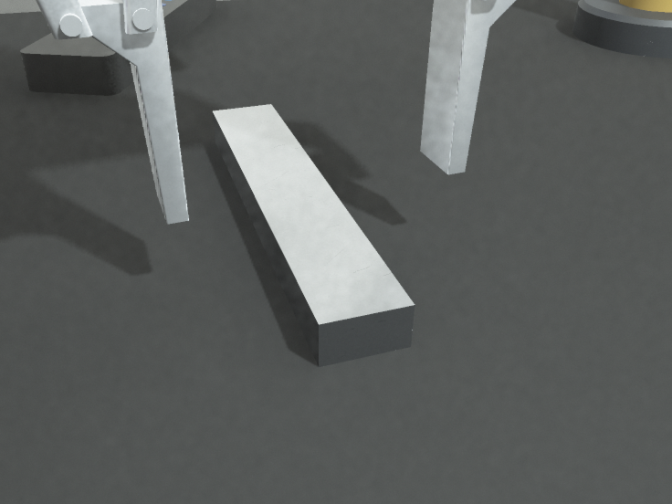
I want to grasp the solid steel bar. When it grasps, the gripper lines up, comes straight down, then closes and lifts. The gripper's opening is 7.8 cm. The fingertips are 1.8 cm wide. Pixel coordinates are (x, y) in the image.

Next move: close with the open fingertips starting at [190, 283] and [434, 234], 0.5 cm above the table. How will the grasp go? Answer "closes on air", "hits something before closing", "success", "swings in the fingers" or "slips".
success
